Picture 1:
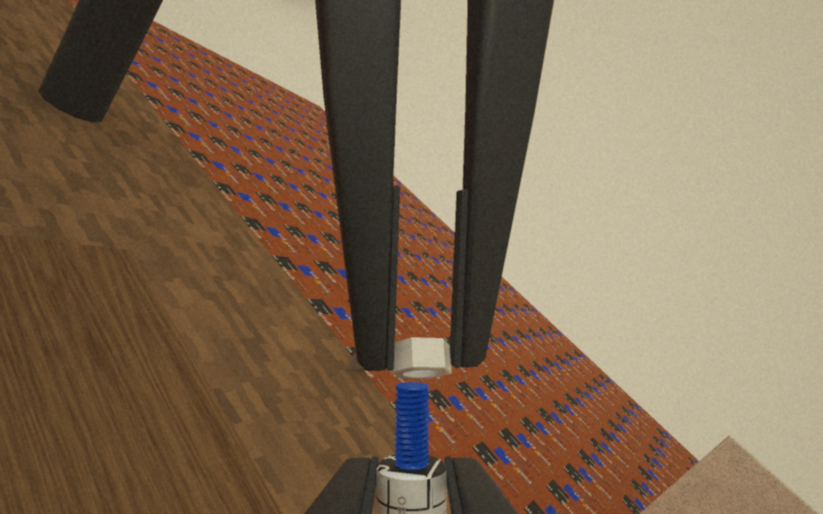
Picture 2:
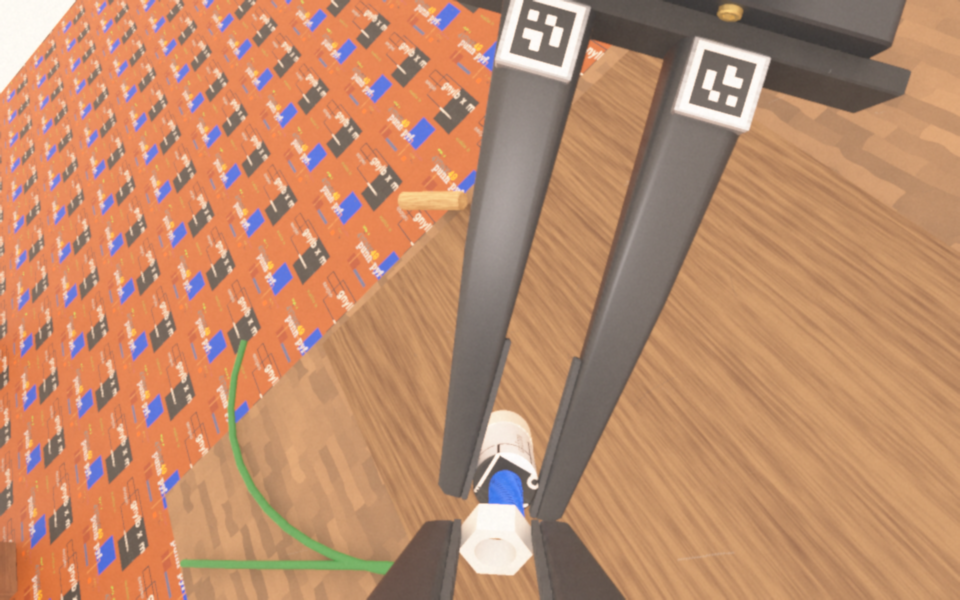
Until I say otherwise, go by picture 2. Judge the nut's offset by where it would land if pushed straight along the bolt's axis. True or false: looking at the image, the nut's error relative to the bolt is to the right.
False

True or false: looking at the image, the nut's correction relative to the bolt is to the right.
True

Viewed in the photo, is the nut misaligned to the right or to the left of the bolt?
Left

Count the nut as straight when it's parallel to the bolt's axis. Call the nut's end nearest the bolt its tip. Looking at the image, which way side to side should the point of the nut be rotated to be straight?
Left

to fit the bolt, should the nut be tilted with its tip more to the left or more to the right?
left

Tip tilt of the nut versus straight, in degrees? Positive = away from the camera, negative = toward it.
-21°
